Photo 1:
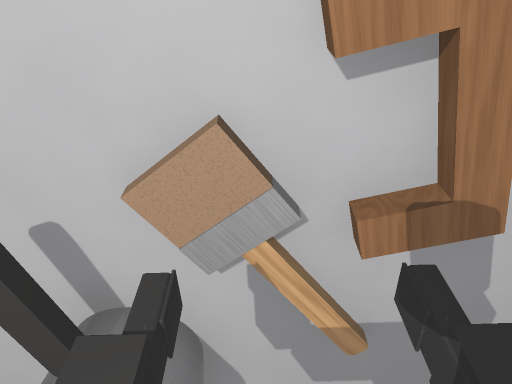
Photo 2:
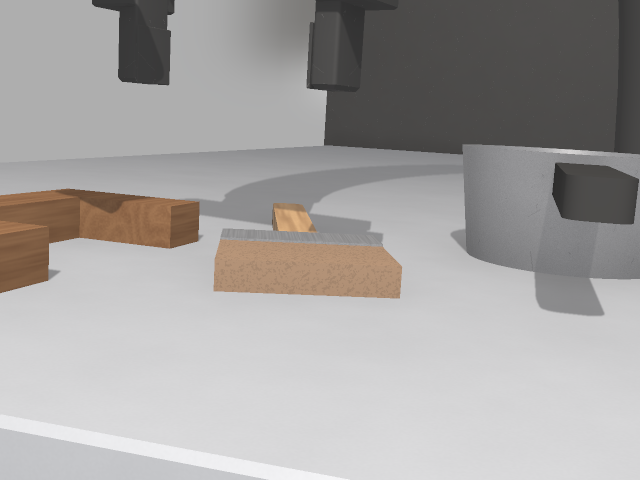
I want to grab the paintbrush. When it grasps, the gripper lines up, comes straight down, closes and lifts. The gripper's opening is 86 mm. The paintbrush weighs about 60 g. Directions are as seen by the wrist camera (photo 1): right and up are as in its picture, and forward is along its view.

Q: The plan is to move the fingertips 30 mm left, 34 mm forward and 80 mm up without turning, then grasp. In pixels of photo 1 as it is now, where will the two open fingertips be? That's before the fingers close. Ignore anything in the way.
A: [131, 105] and [308, 99]

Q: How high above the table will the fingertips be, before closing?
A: 4 mm

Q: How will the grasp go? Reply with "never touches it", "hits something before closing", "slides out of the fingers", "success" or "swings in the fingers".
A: slides out of the fingers

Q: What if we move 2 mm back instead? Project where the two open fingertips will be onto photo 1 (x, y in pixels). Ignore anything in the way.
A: [178, 289] and [399, 282]

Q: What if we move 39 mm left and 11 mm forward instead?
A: [92, 280] and [294, 274]
